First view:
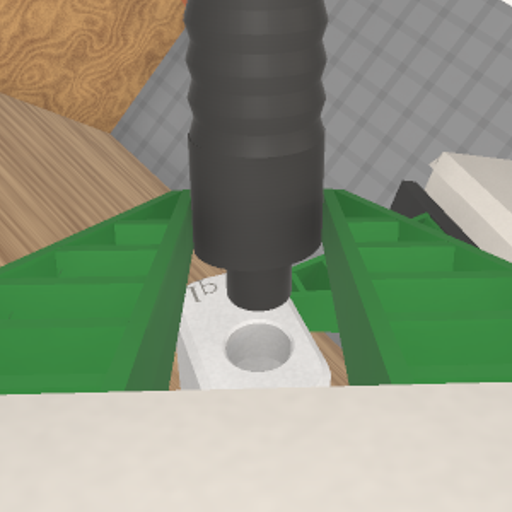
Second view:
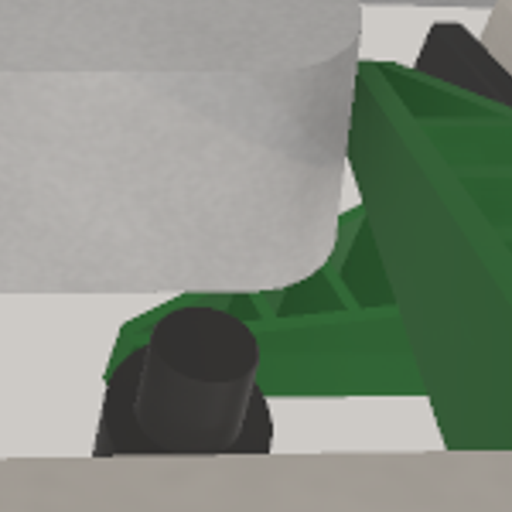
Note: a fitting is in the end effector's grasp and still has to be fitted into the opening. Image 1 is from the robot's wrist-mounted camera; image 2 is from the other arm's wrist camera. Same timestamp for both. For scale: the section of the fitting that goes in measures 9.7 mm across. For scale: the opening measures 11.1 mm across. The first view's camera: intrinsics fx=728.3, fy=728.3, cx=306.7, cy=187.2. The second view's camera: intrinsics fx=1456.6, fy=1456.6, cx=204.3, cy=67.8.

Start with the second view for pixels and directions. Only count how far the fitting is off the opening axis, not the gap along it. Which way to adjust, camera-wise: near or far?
Near.
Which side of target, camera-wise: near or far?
Far.
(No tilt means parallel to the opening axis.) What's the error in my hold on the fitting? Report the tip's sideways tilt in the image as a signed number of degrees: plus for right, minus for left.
8°
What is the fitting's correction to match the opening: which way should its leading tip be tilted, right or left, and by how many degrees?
Left, 8 degrees
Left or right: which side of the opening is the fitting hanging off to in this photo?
right
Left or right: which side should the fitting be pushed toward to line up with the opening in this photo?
left
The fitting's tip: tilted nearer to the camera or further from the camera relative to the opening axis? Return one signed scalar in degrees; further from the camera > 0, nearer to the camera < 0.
3
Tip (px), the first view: (259, 293)
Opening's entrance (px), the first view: (258, 344)
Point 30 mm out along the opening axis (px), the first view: (257, 198)
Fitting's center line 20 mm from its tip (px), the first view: (257, 172)
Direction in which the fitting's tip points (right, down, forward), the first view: [-0.02, 0.91, 0.42]
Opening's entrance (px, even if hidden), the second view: (154, 217)
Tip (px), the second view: (206, 343)
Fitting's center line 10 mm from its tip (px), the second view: (186, 423)
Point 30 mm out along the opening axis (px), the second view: (149, 462)
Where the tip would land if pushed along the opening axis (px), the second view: (213, 205)
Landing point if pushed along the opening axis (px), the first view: (259, 366)
